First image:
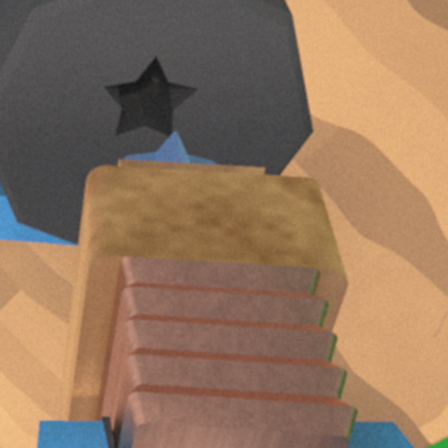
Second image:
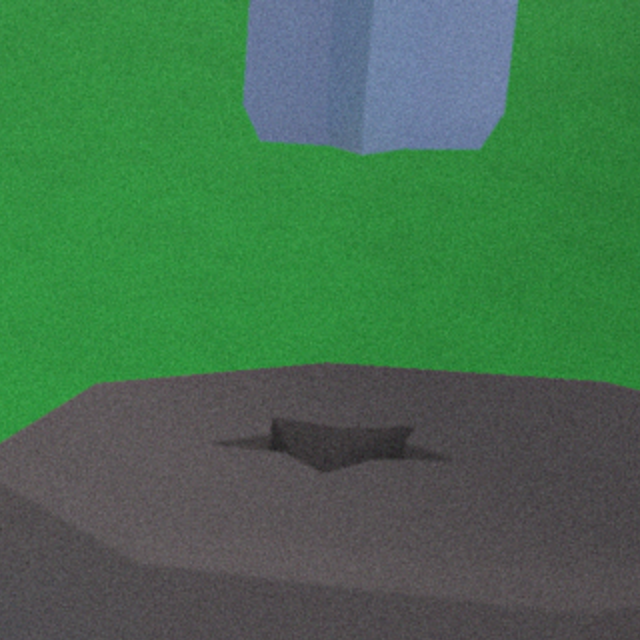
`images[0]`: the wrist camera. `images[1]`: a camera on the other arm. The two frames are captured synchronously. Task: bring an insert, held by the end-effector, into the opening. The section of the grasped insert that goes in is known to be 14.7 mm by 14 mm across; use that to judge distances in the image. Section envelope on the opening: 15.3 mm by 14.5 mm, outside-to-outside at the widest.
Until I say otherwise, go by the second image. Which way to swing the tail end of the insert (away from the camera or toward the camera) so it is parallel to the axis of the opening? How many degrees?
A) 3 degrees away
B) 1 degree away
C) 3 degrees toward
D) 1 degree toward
A
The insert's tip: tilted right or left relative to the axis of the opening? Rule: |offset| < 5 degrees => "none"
none
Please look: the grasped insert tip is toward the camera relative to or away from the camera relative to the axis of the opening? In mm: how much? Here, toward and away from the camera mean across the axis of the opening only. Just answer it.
Away, 1.1 mm
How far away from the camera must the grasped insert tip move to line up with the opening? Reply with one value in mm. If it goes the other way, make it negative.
-1.1
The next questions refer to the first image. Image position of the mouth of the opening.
(148, 101)
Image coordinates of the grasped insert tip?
(167, 169)
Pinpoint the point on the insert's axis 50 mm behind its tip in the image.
(195, 407)
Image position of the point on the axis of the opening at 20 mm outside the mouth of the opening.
(164, 170)
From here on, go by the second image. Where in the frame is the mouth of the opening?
(334, 443)
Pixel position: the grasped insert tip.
(370, 141)
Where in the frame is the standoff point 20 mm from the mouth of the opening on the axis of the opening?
(359, 109)
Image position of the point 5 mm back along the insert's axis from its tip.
(378, 52)
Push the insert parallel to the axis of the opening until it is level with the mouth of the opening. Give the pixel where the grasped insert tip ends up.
(347, 440)
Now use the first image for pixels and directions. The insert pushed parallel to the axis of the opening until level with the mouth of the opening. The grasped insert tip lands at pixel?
(153, 107)
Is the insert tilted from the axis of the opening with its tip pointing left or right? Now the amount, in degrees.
Right, 3 degrees
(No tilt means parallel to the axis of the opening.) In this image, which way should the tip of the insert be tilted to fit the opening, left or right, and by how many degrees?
Left, 3 degrees
